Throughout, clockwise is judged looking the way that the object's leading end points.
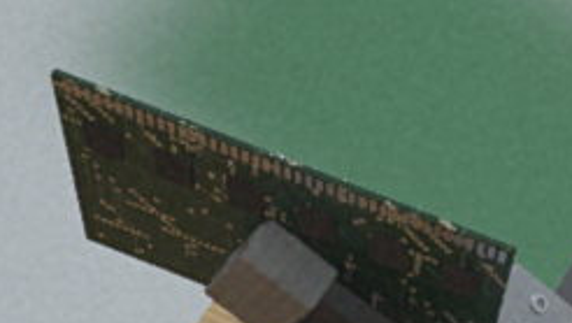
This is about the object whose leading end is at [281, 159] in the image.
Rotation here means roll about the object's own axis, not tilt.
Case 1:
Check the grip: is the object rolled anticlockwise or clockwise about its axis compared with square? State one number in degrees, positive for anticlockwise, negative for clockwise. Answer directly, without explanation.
-7.8

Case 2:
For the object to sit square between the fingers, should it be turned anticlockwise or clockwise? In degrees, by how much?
Anticlockwise, 7.8°
